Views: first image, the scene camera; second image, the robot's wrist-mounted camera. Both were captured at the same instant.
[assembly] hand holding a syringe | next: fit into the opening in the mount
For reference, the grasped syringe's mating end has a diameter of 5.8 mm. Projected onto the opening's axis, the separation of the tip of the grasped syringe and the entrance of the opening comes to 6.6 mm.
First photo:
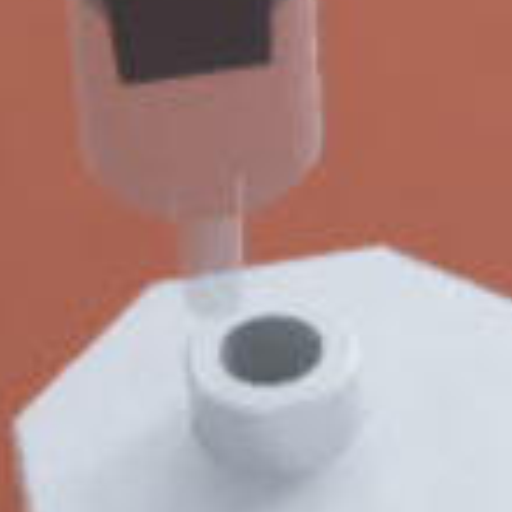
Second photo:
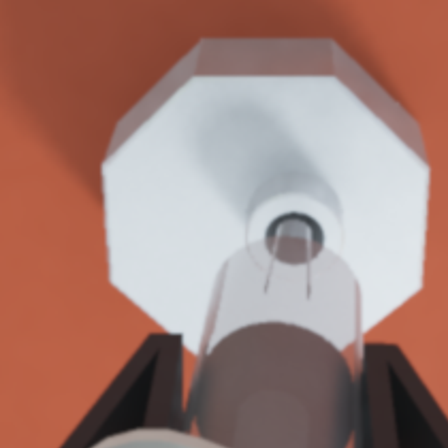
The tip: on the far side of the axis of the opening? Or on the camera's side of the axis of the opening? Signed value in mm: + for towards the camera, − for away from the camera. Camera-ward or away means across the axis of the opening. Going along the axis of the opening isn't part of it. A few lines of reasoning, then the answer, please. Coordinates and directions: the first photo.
The first photo: tip at [214, 299], opening at [270, 350]
The second photo: tip at [293, 234], opening at [294, 238]
Let g be the gap along the axis, d the offset away from the first photo's camera, and s the offset to the right in the first photo
s ≈ -4.1 mm
In the first photo it looks 4.5 mm out along the axis: 0.74 g + 0.68 d = 4.5
In the second photo it looks -0.1 mm across the axis (right is positive): 1.0 d - 0.1 s = -0.1
Solving: g = 6.5 mm, d = -0.5 mm
=> 0.5
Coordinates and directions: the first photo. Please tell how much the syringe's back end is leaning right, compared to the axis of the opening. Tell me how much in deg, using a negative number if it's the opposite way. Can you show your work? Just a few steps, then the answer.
Tip at [214, 299]
20 mm back along its center line: [200, 117]
If it were straight, that would be at [193, 110]
The difference has a component of 5.9 px right
At about 12.82 px/mm, that's 5.9 / 12.82 = 0.5 mm
Its back end leans asin(0.5 / 20) = 1° that way, so its tip points left
=> 1
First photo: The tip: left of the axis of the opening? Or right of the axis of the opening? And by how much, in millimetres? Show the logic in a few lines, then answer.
Tip at [214, 299], opening at [270, 350]
Gap along the axis ≈ 6.6 mm
Pushed straight in, it lands at [221, 359]
Its miss has a component of 50.2 px left
Scale that way ≈ 12.3 px/mm
Offset = 50.2 / 12.3 = 4.1 mm
=> left, 4.1 mm
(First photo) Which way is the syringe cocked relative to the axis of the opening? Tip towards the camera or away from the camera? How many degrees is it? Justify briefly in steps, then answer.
If it were straight, the syringe would be seen about 48° from end-on
It's seen about 45° from end-on
Its back end leans 48 - 45 = 3° towards the camera, so its tip points away from the camera
=> away, 3°
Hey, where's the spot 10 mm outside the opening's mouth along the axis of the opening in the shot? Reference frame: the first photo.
[261, 258]
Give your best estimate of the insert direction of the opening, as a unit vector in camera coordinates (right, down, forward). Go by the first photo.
[0.03, 0.73, 0.68]
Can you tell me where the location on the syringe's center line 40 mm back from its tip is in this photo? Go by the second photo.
[274, 410]
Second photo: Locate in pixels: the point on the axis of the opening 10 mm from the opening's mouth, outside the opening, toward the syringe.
[294, 272]
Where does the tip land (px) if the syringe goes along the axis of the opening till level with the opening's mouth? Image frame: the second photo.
[294, 213]
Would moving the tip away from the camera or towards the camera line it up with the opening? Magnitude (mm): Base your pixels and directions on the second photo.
away, 4.1 mm
